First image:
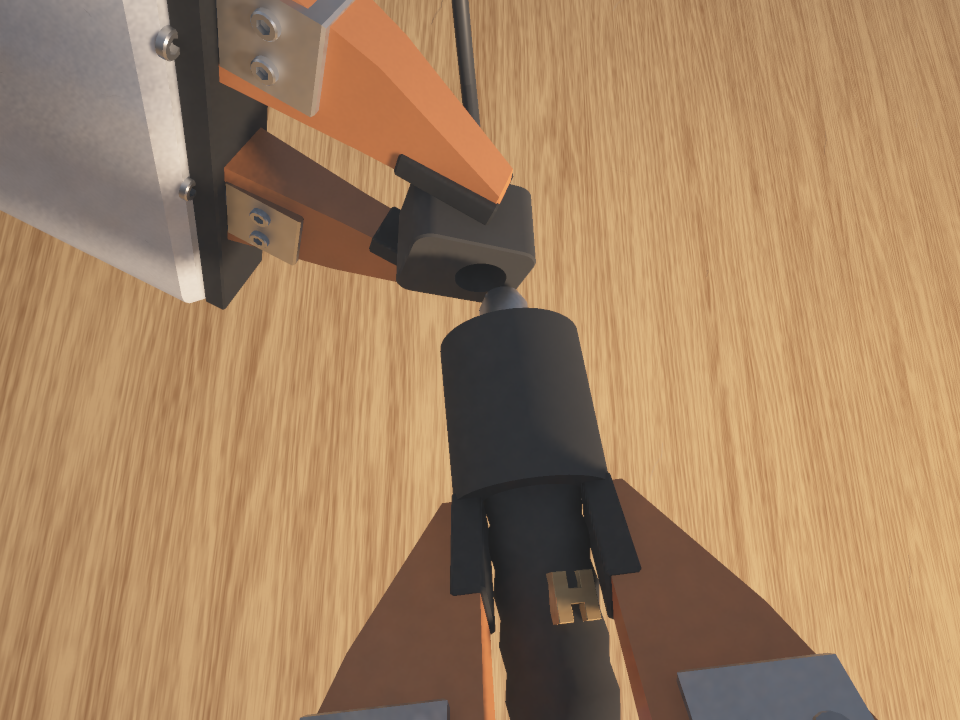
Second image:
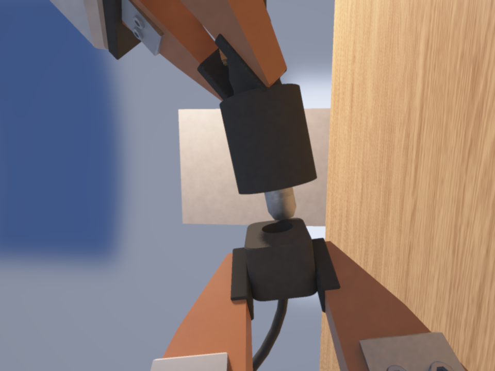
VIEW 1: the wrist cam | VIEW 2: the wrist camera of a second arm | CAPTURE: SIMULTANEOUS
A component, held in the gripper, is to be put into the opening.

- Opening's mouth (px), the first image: (480,278)
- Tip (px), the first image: (501,295)
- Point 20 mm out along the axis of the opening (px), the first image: (482,371)
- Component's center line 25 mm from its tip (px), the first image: (518,409)
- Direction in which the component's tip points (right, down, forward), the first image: [-0.11, -0.89, 0.45]
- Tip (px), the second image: (283,217)
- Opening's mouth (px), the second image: (277,227)
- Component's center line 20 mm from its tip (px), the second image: (272,160)
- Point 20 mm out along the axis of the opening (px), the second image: (268,167)
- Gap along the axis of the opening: 1.4 mm
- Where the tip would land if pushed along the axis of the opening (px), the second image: (284,221)
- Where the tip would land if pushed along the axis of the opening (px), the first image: (501,290)

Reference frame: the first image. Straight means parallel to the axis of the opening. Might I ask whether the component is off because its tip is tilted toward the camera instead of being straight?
No

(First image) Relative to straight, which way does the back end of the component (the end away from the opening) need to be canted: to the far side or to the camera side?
Far side

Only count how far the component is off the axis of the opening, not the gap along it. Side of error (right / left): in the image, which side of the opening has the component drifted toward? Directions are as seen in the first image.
Right

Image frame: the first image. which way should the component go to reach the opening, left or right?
left

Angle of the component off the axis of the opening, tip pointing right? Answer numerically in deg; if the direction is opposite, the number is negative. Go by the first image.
-5

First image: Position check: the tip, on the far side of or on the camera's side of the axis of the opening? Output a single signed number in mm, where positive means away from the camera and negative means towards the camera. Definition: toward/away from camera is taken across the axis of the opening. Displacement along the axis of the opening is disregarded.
+4.7

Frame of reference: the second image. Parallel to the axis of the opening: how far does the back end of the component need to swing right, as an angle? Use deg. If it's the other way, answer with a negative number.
+4

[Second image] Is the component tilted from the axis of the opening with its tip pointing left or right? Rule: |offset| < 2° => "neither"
Right
